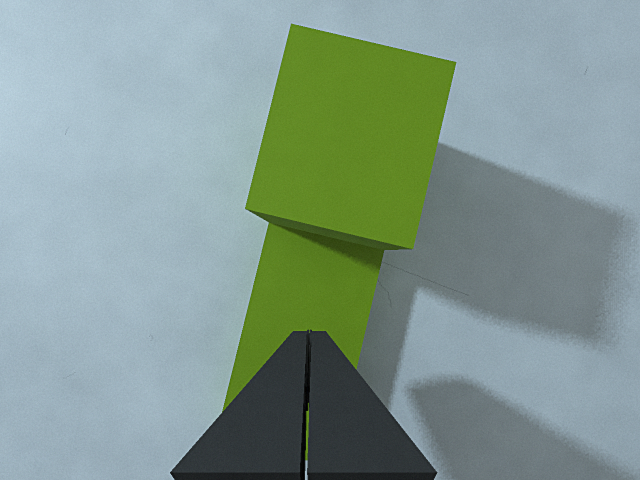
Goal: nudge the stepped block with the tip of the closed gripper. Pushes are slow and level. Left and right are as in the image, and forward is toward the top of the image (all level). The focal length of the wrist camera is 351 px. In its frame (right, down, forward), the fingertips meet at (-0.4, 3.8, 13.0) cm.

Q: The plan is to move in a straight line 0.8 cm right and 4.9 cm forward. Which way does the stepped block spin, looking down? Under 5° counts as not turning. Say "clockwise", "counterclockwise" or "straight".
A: straight

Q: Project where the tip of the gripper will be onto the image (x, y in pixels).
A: (332, 211)

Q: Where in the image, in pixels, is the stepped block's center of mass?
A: (333, 209)
